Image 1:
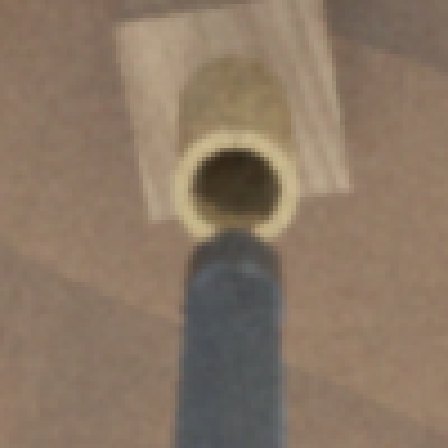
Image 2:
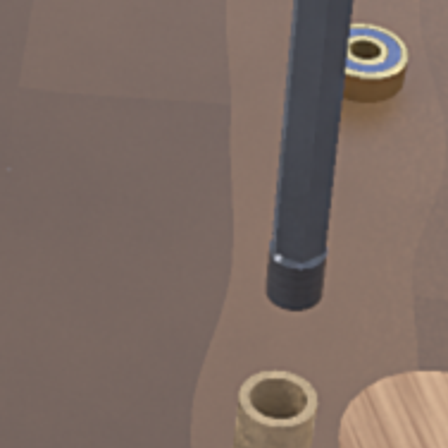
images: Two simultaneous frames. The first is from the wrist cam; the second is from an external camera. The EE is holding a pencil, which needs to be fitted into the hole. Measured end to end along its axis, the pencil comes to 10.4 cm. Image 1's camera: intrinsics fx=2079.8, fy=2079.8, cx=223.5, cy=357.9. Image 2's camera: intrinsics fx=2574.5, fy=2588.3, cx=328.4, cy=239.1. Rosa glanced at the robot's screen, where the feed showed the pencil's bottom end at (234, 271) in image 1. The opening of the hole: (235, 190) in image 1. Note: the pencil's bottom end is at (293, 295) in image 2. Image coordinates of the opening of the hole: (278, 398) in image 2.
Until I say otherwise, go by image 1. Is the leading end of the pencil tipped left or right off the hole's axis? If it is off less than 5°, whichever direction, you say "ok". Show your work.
Leading end at (234, 271)
30 mm back along its center line: (232, 407)
If it were straight, that would be at (236, 420)
The difference has a component of 3.7 px left
At about 13.77 px/mm, that's 3.7 / 13.77 = 0.3 mm
Its tail end leans asin(0.3 / 30) = 1° that way, so its leading end points right
=> ok
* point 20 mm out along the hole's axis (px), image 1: (236, 265)
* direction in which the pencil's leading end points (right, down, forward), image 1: [0.01, -0.37, 0.93]
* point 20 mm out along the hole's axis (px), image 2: (291, 301)
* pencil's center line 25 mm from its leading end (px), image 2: (306, 166)
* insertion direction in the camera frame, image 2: [-0.11, 0.75, 0.66]
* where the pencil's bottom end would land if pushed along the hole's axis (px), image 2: (279, 399)
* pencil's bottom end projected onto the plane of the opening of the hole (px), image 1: (233, 192)
